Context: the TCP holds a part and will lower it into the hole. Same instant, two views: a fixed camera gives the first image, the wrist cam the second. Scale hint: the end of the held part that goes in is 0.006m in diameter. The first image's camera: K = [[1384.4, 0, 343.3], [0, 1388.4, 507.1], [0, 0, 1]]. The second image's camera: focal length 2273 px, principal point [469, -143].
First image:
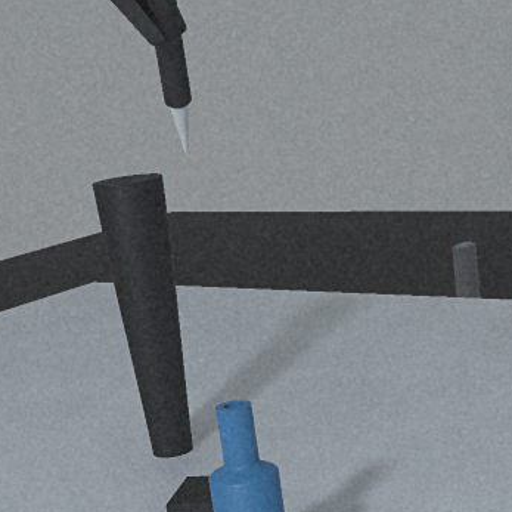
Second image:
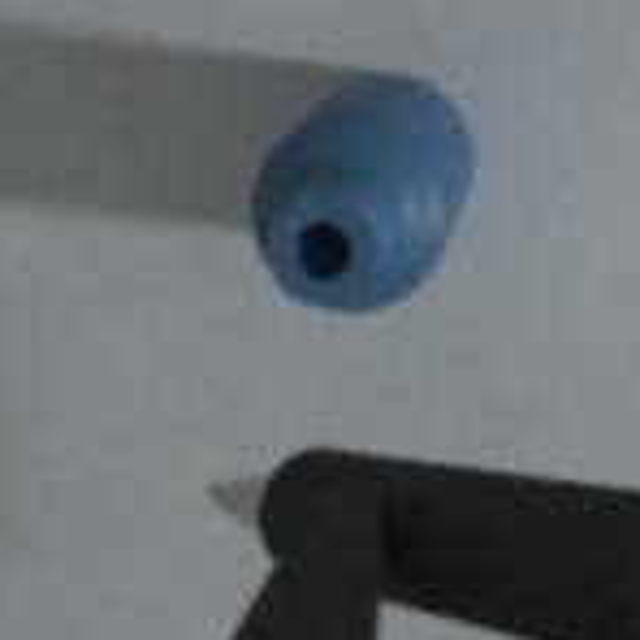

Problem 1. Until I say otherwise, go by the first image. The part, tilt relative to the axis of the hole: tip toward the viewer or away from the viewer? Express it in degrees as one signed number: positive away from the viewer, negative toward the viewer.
33
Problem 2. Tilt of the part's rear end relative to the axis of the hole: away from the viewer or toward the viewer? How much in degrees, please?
33° toward
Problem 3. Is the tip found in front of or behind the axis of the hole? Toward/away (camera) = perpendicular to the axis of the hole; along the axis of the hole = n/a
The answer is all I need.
in front
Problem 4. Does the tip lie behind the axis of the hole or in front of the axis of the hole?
in front
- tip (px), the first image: [187, 153]
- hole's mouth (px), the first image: [233, 405]
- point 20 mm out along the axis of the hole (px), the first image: [224, 349]
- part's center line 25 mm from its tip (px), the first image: [176, 88]
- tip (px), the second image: [211, 492]
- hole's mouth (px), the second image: [322, 251]
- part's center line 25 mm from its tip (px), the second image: [343, 518]
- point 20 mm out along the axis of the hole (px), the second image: [295, 288]
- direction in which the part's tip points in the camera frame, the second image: [-0.44, 0.18, 0.88]
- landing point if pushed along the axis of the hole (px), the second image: [354, 264]
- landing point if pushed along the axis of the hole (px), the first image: [226, 408]
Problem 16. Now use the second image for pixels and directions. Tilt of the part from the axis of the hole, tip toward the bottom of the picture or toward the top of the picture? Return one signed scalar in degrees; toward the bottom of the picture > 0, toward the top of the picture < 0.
11
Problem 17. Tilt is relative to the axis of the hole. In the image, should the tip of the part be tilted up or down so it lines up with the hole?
up
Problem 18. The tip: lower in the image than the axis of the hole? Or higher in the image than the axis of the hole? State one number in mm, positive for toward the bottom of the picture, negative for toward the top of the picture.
1.4
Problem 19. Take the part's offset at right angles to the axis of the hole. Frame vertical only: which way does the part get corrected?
Toward the top
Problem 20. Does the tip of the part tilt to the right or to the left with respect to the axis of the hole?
left
